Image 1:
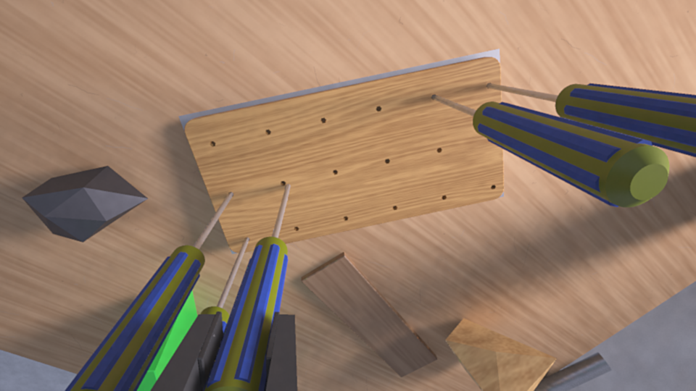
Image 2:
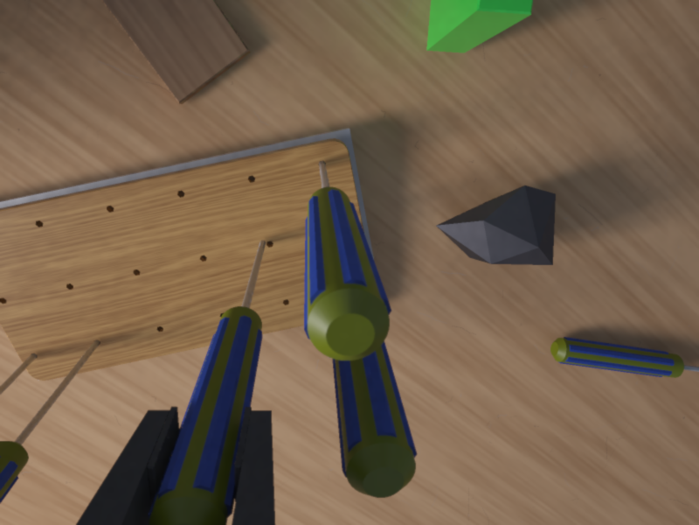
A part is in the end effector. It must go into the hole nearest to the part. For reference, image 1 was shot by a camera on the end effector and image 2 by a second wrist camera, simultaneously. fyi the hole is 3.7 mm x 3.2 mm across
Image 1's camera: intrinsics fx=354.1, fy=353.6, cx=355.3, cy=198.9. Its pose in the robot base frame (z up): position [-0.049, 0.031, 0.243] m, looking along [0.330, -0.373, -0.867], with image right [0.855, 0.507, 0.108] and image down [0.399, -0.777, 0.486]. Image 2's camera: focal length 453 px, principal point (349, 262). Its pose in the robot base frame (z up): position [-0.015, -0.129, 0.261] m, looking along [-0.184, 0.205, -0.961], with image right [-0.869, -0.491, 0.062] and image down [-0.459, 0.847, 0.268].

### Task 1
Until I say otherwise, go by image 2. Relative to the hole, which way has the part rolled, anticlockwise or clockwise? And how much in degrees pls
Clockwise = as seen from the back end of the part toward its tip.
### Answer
Hard to tell from this view: somewhere between 51° clockwise and 9° clockwise. A closer look or another angle would help.
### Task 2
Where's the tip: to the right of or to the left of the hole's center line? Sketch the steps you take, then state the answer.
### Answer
Tip at (262, 242), hole at (269, 244)
Gap along the axis ≈ 1.1 mm
Pushed straight in, it lands at (263, 241)
Its miss has a component of 7.2 px to the left
Scale that way ≈ 2.02 px/mm
Offset = 7.2 / 2.02 = 3.6 mm
Final answer: Left
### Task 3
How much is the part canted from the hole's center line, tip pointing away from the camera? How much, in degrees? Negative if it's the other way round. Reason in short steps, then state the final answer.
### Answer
If it were straight, the part would be seen about 21° from end-on
It's seen about 21° from end-on
Its back end leans 21 - 21 = 0°
Final answer: 0
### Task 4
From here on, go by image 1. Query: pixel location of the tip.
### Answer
(288, 185)
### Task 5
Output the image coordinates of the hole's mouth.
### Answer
(283, 183)
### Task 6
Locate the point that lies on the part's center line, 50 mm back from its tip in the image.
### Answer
(279, 219)
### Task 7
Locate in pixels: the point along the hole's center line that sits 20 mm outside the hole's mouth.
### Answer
(279, 194)
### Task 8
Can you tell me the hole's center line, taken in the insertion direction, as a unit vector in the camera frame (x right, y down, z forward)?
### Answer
[-0.09, -0.38, 0.92]
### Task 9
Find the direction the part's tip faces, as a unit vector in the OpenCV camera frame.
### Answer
[-0.09, -0.38, 0.92]
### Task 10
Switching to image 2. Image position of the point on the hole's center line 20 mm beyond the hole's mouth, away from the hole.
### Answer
(266, 259)
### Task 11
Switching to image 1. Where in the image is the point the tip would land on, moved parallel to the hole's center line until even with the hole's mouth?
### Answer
(288, 185)
